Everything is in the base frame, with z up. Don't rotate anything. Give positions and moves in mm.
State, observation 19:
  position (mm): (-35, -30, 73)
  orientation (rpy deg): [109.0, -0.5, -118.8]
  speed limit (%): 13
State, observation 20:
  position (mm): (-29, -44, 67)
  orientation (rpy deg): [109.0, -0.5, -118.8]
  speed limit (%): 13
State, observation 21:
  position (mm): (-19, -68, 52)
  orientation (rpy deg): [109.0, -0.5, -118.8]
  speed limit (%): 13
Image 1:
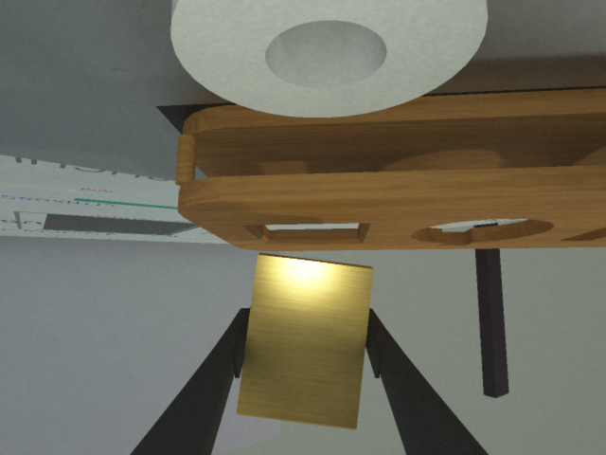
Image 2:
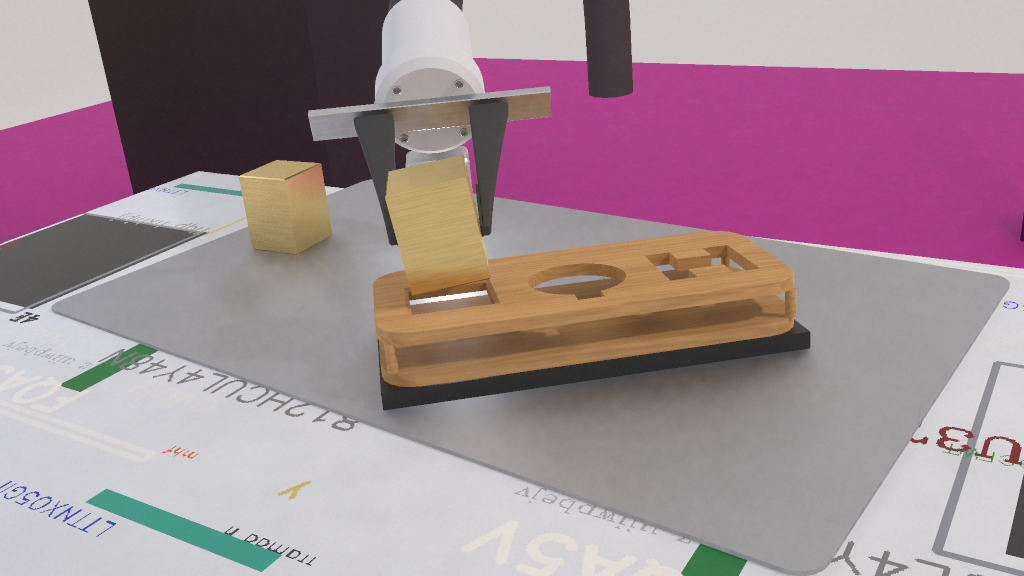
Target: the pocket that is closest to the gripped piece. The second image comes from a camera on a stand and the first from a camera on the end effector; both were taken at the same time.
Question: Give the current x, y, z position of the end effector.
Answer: (-19, -68, 52)
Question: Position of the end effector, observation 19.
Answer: (-35, -30, 73)
